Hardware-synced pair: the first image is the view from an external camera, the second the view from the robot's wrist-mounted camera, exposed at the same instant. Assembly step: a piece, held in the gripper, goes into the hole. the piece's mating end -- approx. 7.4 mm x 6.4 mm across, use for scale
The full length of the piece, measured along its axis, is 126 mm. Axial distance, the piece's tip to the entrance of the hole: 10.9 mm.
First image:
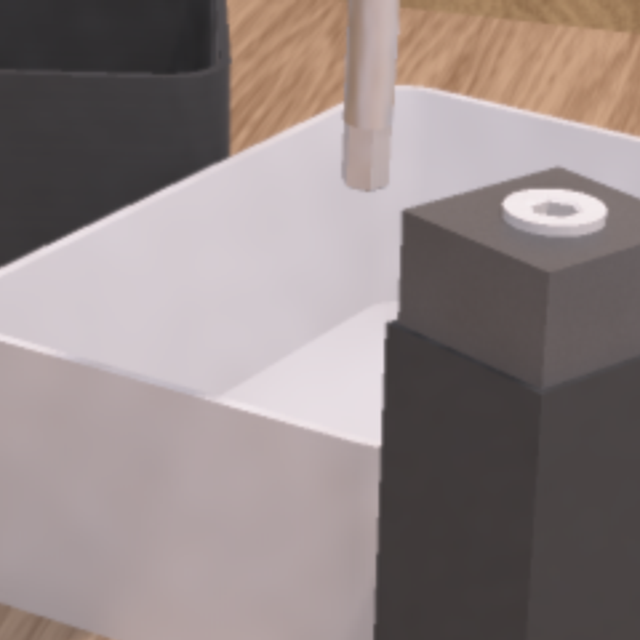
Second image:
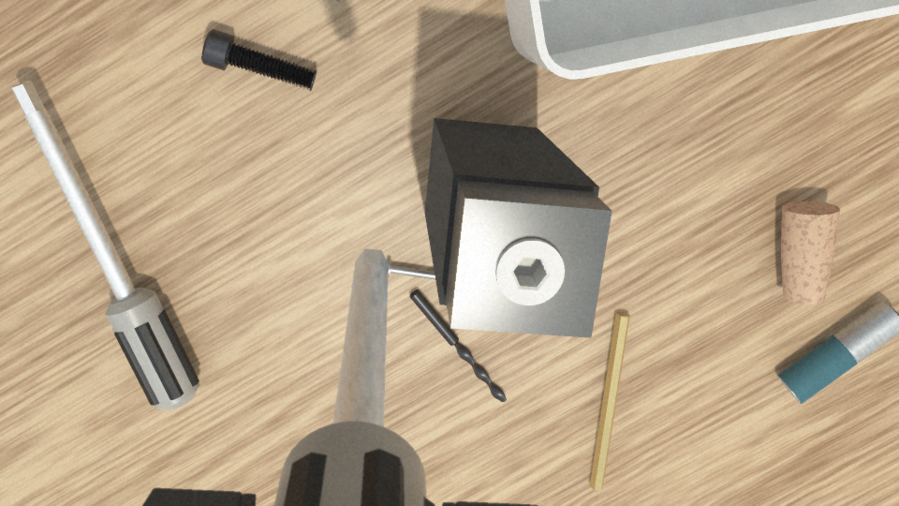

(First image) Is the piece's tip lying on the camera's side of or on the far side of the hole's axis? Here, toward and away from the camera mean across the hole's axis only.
camera's side
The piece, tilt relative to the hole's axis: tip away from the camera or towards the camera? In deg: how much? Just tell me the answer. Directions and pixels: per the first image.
away, 2°
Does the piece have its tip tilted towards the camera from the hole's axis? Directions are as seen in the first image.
no
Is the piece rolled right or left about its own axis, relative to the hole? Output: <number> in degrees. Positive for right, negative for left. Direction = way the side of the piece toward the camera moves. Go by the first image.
0
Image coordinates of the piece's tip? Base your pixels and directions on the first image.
(364, 183)
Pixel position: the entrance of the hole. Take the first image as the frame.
(554, 206)
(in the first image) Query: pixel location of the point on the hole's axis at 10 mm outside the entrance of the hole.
(558, 146)
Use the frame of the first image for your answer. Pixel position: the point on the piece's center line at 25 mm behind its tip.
(373, 22)
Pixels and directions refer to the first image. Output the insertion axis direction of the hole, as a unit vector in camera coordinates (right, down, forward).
[-0.08, 0.88, 0.47]
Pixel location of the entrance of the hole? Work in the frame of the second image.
(530, 273)
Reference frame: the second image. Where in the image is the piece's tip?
(372, 262)
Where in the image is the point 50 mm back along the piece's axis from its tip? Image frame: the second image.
(363, 365)
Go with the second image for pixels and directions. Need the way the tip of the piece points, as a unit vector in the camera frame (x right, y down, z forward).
[-0.06, -0.33, 0.94]
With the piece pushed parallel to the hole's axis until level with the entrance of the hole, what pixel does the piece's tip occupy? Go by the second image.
(372, 247)
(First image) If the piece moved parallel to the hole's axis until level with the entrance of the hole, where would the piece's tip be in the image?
(362, 252)
